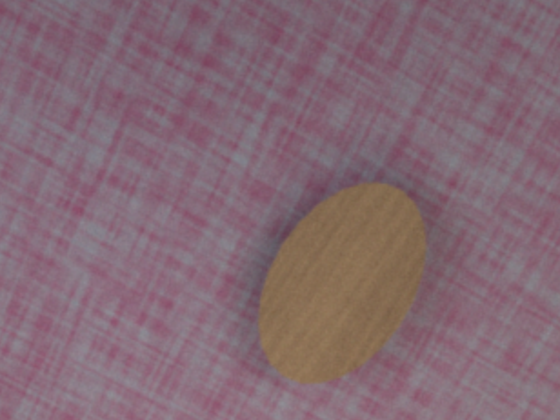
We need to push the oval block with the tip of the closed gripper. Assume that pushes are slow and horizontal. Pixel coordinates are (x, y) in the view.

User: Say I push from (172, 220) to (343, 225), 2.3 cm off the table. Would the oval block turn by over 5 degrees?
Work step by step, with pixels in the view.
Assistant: In the view, it goes mostly right.
The center of mass is at (341, 284).
The push's line passes above the center of mass.
Pushing right, above the center of mass, turns it clockwise.
Answer: Yes
